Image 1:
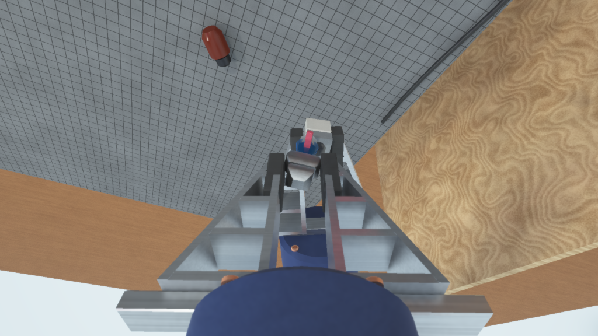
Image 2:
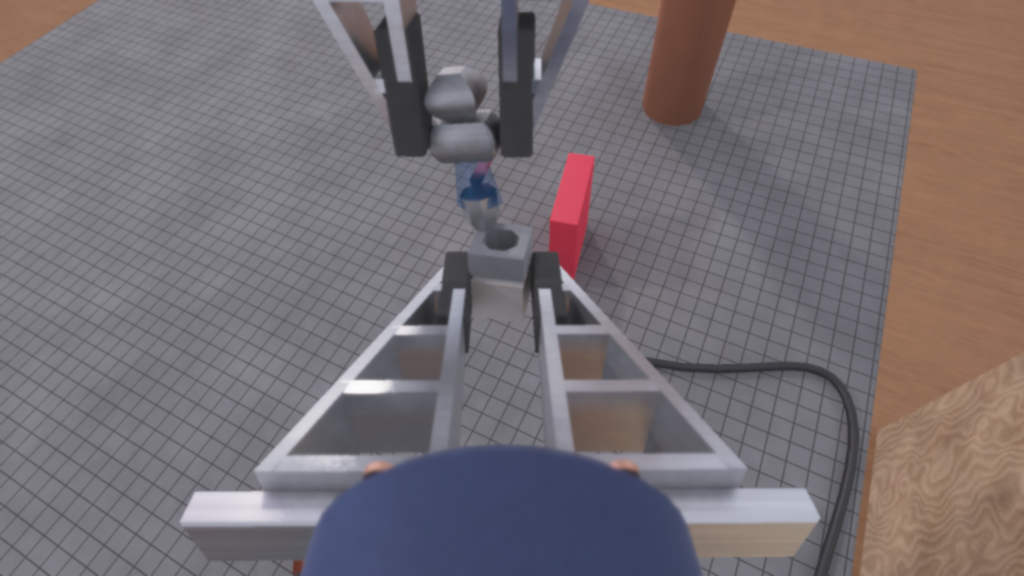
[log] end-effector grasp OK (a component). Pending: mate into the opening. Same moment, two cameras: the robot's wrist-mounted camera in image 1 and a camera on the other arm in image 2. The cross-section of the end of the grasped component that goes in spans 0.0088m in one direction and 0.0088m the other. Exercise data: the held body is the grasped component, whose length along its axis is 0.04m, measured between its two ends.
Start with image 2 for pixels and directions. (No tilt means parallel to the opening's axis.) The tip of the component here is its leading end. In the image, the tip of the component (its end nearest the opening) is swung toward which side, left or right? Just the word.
right
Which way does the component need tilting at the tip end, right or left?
Left
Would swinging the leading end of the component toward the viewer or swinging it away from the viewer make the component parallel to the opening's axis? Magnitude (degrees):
away, 2°
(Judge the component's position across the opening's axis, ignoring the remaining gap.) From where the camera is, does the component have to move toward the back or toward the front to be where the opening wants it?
front
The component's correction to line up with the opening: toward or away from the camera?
Toward
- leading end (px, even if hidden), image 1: [308, 139]
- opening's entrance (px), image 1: [317, 149]
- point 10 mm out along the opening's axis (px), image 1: [318, 159]
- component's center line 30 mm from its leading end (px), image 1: [300, 171]
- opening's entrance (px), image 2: [501, 239]
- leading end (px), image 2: [484, 223]
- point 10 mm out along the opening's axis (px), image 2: [500, 206]
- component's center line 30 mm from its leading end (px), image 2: [460, 113]
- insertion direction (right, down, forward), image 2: [0.01, 0.74, 0.67]
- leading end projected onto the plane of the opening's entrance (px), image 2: [484, 224]
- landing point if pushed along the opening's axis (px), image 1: [308, 139]
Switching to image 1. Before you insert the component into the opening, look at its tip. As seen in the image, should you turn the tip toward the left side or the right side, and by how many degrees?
The left side, 8 degrees
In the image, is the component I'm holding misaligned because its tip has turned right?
Yes
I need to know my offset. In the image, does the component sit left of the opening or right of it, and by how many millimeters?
Left of it, 4.4 mm
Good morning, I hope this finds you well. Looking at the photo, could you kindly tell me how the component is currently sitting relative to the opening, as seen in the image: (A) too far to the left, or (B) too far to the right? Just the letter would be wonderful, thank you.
A
